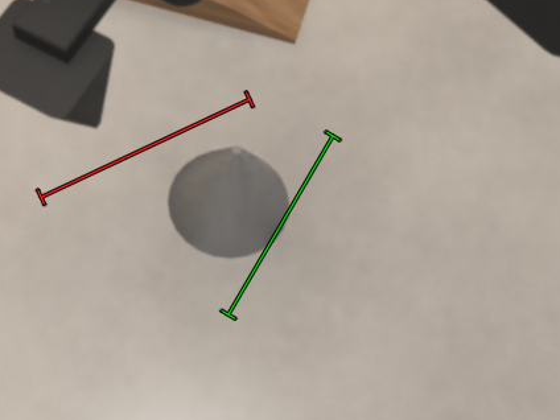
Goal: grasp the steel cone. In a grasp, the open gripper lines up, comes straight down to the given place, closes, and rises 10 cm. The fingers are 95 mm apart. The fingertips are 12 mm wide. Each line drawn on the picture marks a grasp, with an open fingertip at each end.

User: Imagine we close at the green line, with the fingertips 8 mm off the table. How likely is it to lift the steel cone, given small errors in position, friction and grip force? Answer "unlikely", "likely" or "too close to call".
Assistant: unlikely
